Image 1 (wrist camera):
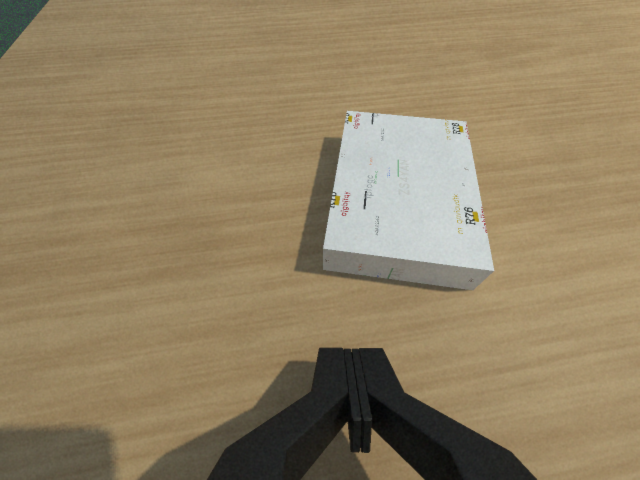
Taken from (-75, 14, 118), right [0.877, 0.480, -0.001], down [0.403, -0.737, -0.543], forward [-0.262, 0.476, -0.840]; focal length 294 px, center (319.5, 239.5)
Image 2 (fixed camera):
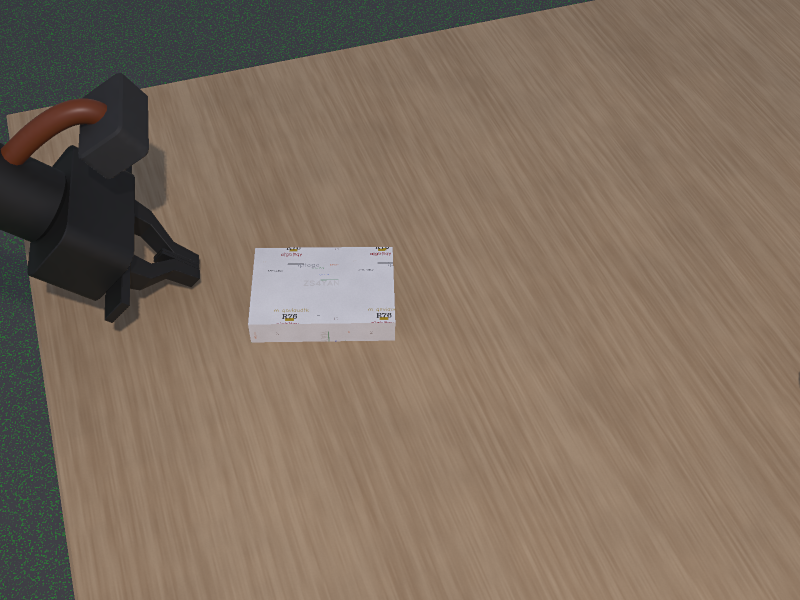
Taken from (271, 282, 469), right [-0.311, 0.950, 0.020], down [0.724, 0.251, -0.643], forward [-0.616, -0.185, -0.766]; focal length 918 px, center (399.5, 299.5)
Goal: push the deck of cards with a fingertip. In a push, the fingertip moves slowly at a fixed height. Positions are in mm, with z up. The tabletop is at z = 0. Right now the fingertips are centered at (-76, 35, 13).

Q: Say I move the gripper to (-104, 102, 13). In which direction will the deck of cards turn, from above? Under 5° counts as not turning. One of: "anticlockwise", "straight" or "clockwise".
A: clockwise
